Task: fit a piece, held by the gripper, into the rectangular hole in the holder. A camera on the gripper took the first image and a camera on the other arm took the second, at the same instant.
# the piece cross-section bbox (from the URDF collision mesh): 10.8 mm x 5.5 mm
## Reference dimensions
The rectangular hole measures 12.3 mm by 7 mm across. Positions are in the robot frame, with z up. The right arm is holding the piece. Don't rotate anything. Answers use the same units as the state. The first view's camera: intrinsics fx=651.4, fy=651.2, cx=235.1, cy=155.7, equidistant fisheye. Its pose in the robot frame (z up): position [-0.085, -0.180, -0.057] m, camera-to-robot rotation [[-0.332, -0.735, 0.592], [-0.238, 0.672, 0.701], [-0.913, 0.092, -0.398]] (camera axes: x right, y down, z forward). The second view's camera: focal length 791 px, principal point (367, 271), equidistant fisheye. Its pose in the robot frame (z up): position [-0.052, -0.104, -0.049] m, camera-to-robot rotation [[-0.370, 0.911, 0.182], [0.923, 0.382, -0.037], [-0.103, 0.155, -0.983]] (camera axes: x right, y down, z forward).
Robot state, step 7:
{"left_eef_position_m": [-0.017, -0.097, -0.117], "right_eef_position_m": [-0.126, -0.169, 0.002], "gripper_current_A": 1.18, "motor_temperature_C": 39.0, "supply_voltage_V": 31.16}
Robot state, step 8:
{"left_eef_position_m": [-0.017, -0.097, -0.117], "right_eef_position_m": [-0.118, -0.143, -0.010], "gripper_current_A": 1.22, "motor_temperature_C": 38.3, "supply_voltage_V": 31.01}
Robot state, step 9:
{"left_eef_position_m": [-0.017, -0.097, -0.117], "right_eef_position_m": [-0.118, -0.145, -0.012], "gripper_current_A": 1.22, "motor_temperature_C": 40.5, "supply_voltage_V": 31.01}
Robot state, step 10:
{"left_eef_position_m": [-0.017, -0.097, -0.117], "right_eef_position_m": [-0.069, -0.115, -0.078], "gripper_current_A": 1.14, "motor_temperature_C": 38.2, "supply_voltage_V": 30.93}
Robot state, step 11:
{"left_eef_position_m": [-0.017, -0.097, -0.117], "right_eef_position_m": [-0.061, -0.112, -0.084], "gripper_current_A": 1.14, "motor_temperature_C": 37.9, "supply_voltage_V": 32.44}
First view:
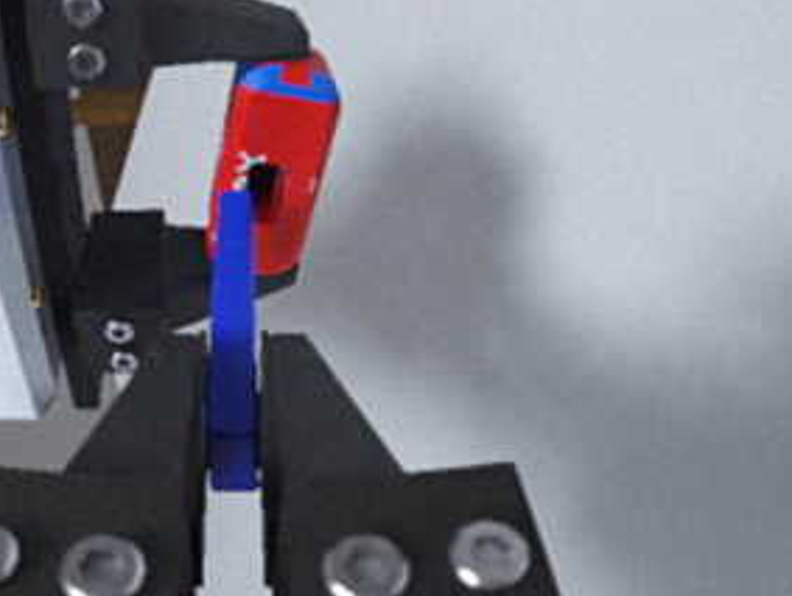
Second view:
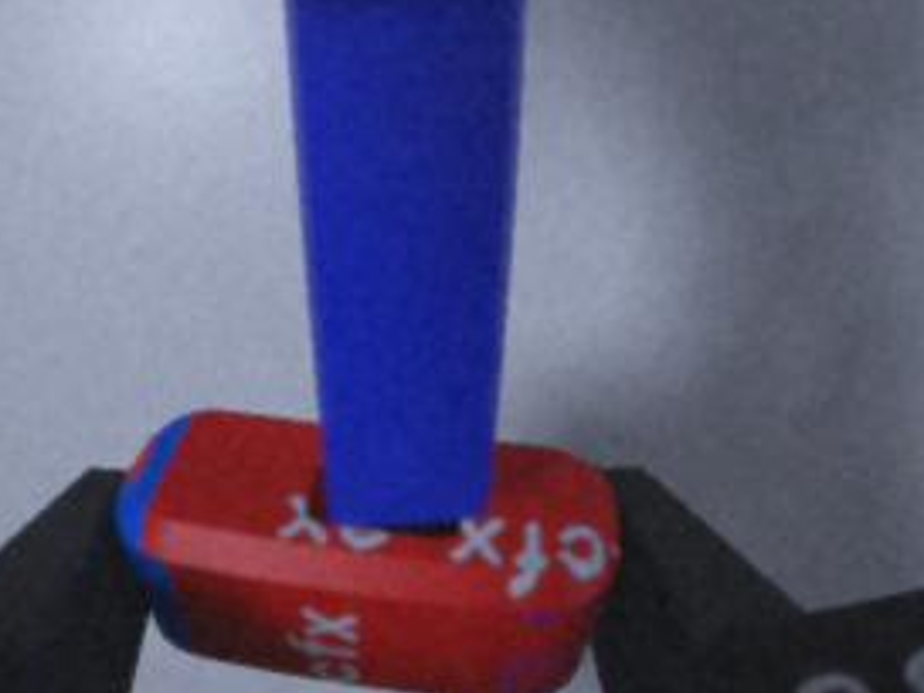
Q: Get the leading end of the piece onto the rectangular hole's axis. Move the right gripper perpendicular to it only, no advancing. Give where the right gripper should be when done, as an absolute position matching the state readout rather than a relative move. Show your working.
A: Now at [-0.061, -0.112, -0.084]
Move by [-0.001, -0.002, -0.004]
x: -0.061 - 0.001 = -0.062
y: -0.112 - 0.002 = -0.114
z: -0.084 - 0.004 = -0.088
=> [-0.062, -0.114, -0.088]
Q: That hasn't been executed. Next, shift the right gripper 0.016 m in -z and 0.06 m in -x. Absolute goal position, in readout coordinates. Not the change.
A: [-0.121, -0.112, -0.100]
